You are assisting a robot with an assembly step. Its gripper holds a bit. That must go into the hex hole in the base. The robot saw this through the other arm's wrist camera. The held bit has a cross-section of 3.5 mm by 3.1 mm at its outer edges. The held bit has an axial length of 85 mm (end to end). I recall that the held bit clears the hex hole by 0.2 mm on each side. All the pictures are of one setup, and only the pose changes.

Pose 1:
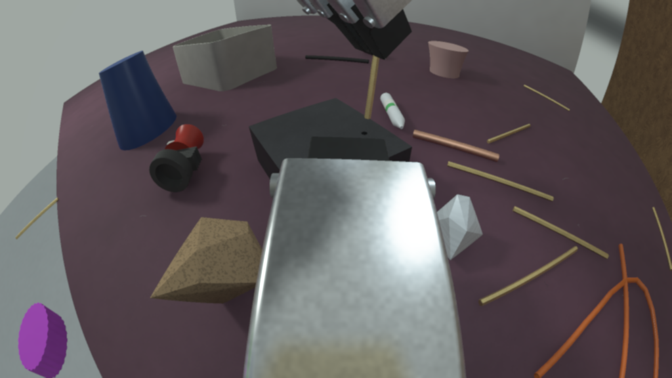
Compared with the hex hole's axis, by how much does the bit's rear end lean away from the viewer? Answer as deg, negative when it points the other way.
6.2

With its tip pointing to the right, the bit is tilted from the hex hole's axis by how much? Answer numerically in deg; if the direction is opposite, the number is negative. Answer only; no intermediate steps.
-5.5

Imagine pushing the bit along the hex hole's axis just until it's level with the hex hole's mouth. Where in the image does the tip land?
(366, 132)

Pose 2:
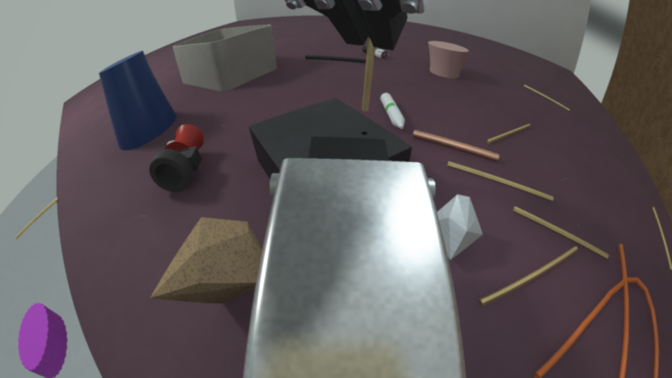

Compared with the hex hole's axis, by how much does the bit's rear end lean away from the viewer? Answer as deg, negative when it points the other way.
-3.8

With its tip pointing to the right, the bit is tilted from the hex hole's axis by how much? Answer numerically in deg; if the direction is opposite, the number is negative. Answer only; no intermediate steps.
-3.4

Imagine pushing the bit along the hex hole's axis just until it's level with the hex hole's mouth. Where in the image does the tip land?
(364, 133)

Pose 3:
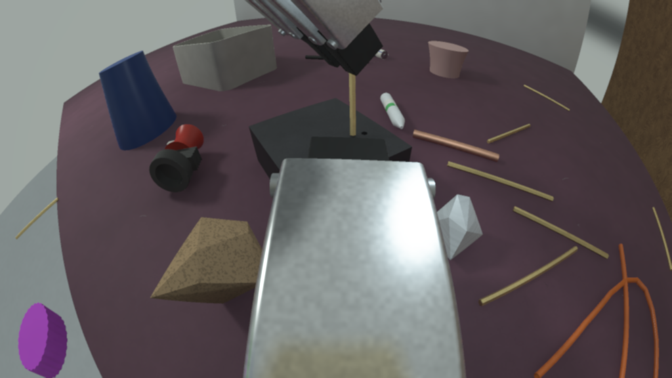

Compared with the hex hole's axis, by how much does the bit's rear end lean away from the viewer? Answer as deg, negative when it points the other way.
16.4

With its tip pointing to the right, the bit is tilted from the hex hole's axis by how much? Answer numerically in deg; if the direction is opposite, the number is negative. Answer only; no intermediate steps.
1.6

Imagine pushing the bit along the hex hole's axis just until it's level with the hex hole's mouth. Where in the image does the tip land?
(353, 135)

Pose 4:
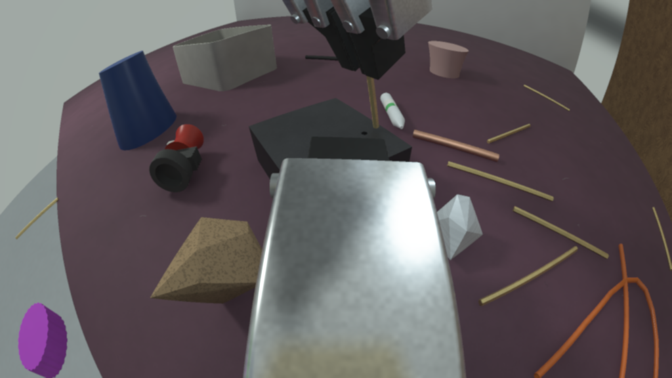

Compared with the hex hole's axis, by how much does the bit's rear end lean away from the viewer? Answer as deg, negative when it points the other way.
-15.5

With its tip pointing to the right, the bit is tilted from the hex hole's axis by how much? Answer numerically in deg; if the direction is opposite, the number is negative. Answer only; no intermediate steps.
7.5

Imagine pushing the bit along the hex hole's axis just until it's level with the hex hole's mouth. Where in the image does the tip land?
(375, 129)

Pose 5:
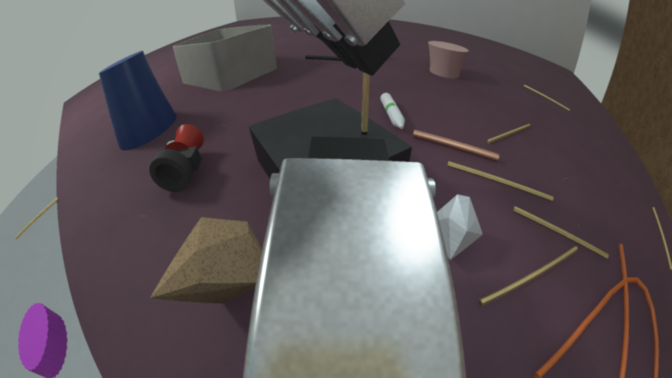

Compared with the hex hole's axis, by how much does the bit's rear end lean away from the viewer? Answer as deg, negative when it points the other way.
0.0

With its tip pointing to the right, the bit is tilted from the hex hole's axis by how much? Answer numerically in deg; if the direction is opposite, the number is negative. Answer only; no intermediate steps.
0.0

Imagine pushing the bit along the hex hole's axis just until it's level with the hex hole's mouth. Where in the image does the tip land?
(364, 133)

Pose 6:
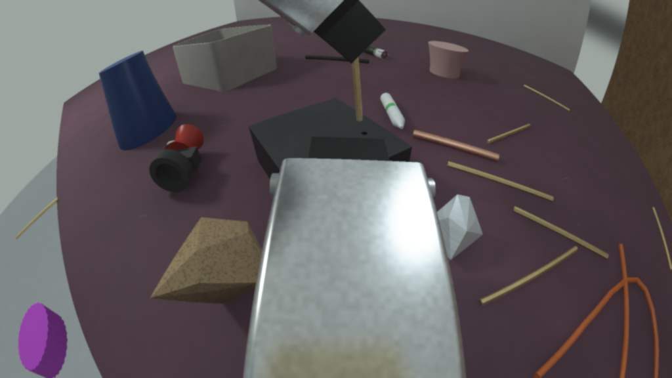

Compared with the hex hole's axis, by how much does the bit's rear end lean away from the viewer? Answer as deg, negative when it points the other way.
-3.3

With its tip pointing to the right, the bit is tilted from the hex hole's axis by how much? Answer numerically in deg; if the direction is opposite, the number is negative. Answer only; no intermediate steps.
4.3

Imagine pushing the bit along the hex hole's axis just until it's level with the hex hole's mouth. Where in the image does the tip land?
(359, 133)

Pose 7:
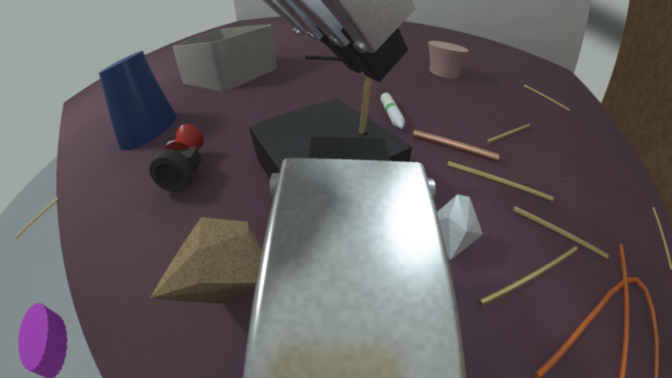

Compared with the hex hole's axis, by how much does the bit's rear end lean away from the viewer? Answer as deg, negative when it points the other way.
-3.9

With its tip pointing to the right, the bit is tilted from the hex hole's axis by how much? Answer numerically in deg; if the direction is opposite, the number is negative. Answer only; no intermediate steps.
-4.7

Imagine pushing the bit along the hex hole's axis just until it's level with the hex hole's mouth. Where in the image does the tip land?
(361, 133)

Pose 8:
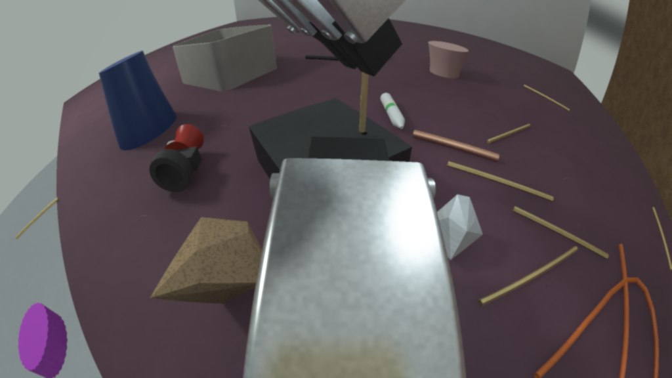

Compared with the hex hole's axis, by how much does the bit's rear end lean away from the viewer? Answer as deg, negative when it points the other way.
-1.7

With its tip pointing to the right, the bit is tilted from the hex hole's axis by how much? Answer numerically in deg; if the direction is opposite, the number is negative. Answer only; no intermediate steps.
-1.2

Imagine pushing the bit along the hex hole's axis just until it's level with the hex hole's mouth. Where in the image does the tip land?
(361, 134)
